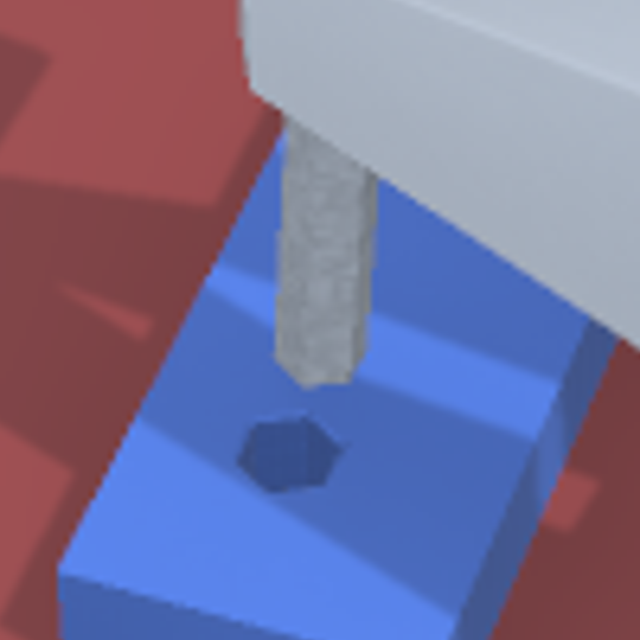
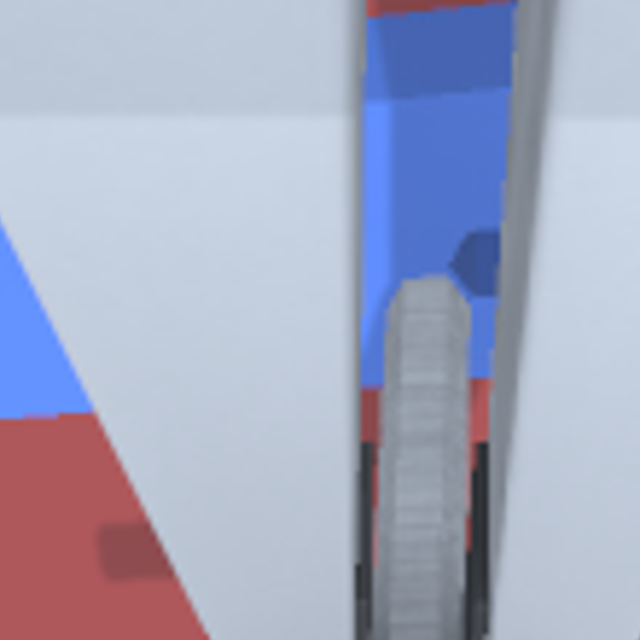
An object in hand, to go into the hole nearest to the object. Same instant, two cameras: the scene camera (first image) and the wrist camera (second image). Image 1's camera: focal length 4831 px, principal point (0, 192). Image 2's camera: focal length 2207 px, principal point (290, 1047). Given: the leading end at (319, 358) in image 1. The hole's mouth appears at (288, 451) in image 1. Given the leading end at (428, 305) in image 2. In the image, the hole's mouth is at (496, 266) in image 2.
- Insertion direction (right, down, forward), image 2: [0.04, -0.86, 0.51]
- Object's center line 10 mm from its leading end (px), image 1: (327, 239)

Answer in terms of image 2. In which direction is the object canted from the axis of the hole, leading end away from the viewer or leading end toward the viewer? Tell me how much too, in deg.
3 deg away

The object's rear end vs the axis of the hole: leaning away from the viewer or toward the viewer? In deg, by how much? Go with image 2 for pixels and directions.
3 deg toward
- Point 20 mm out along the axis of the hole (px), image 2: (497, 489)
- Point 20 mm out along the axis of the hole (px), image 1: (281, 207)

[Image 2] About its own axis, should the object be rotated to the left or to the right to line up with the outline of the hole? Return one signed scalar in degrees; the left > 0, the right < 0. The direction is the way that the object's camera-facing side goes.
2
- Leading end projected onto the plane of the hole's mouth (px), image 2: (429, 267)
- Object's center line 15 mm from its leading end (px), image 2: (423, 462)
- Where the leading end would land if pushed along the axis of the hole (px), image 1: (320, 399)
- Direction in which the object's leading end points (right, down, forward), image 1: [0.01, 0.69, 0.72]

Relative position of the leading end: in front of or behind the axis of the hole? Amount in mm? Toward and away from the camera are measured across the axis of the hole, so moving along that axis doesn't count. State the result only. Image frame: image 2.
0.0 mm
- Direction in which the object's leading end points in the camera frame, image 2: [0.06, -0.83, 0.56]
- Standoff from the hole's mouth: 3.5 mm

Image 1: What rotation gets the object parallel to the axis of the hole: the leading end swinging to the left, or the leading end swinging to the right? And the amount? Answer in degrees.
3 deg right

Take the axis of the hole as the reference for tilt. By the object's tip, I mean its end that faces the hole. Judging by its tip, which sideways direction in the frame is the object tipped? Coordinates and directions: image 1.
Left
